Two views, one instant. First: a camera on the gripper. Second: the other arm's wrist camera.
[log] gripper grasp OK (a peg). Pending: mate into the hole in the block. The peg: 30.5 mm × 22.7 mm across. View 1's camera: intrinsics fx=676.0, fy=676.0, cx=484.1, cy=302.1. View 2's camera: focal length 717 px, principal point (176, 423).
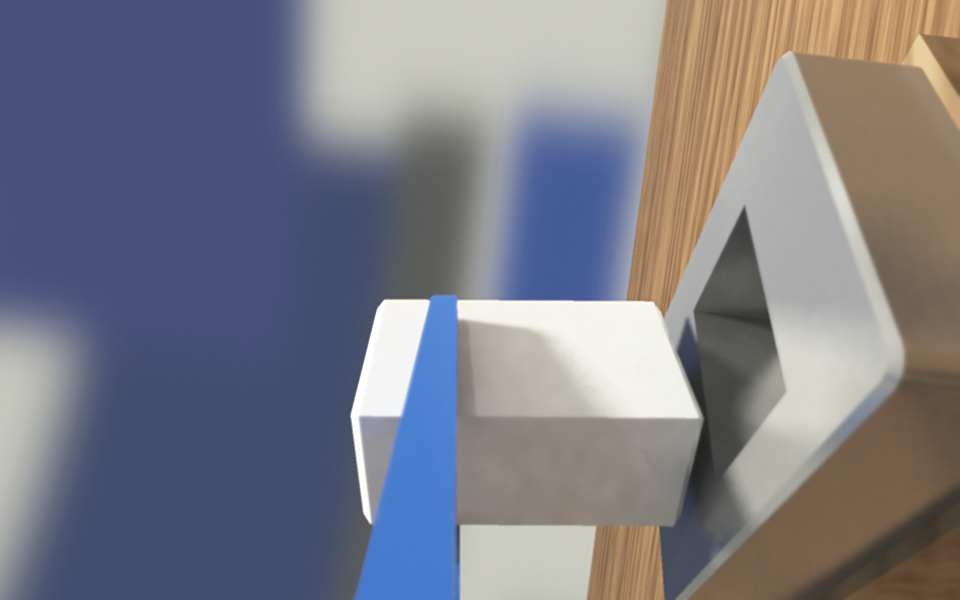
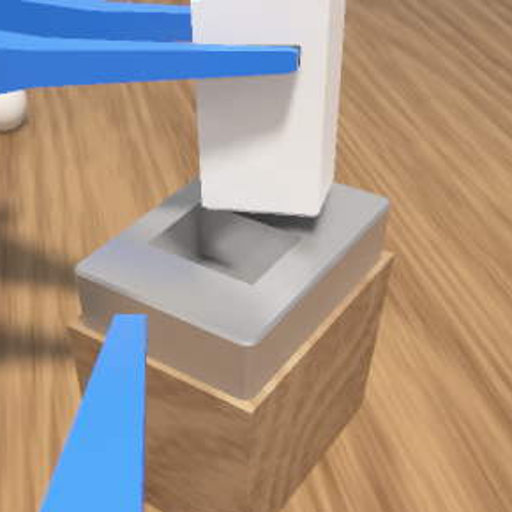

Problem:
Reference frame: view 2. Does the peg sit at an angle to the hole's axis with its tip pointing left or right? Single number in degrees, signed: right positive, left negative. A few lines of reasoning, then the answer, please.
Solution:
Tip at (269, 196)
30 mm back along its center line: (269, 77)
If it were straight, that would be at (276, 82)
The difference has a component of 6.0 px left
At about 4.19 px/mm, that's 6.0 / 4.19 = 1.4 mm
Its tail end leans asin(1.4 / 30) = 3° that way, so its tip points right
=> +3

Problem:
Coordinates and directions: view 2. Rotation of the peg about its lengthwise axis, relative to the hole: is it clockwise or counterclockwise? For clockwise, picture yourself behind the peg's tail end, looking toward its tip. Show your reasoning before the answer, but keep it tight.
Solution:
Across its tip, its midline runs from (219, 193) to (321, 200)
Matched to the hole, that would run from (225, 187) to (315, 206)
So it's rolled about 18° counterclockwise
=> Counterclockwise

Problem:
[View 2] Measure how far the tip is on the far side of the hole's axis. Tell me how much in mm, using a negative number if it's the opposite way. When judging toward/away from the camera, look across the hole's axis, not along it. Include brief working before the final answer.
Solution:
View 2: tip at (269, 196), hole at (224, 240)
View 1: tip at (669, 407), hole at (730, 342)
Let g be the gap along the axis, d the offset away from view 2's camera, and s the offset to the right in view 2
s ≈ 11.2 mm
In view 2 it looks 11.5 mm out along the axis: 0.84 g + 0.54 d - 0.02 s = 11.5
In view 1 it looks 12.0 mm across the axis (down is positive): 0.94 d - 0.33 s = 12.0
Solving: g = 3.2 mm, d = 16.7 mm
=> +16.7

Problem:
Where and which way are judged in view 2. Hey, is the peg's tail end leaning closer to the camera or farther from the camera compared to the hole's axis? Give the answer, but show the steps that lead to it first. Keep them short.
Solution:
If it were straight, the peg would be seen about 60° from end-on
It's seen about 66° from end-on
Its tail end leans 66 - 60 = 6° farther from the camera, so its tip points closer to the camera
=> Farther

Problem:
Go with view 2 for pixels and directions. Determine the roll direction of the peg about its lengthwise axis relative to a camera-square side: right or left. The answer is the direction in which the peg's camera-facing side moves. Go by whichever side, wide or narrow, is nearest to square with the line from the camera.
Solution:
Left

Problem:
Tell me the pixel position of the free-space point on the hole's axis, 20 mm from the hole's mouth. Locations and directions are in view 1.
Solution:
(592, 326)

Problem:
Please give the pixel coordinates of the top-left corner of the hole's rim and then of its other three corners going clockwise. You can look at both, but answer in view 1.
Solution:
(744, 204), (786, 391), (716, 484), (693, 310)

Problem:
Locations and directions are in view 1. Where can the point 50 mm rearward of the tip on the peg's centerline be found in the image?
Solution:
(371, 405)

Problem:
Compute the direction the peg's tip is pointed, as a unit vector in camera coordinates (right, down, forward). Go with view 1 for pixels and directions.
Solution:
[1.00, 0.01, 0.00]

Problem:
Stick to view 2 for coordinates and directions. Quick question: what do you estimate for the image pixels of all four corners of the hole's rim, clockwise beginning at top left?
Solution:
(146, 244), (200, 202), (303, 237), (252, 285)

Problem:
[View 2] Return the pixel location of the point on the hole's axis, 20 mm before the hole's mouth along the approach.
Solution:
(225, 167)

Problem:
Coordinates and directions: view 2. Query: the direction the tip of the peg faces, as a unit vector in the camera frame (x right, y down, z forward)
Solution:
[0.08, 0.75, 0.65]

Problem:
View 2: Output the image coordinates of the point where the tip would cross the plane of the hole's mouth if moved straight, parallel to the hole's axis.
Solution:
(268, 206)

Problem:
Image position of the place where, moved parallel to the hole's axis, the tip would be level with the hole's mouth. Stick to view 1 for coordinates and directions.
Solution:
(688, 409)

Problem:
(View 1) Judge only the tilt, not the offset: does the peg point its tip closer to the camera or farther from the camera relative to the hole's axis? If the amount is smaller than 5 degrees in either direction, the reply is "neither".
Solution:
neither

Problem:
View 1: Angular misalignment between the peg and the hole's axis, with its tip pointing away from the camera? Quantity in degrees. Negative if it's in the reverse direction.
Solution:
0

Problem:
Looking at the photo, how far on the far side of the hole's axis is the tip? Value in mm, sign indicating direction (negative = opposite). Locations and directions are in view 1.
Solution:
+16.8
